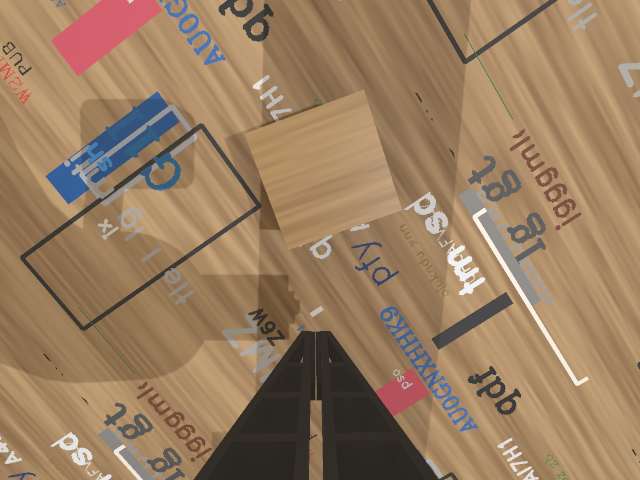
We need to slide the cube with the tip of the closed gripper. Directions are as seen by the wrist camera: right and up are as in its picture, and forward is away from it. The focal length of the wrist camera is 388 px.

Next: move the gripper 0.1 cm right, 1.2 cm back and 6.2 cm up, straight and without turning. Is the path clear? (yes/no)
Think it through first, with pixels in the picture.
Path of the gripper's tip: (315, 338) to (317, 175)
Height above the table: 3.6 cm to 3.6 cm
After 3.4 cm, a finger hits the cube at (296, 246).
Answer: no

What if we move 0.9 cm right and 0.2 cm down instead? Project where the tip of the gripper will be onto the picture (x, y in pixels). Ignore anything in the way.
(337, 344)

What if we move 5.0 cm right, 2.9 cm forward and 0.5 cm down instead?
(425, 333)
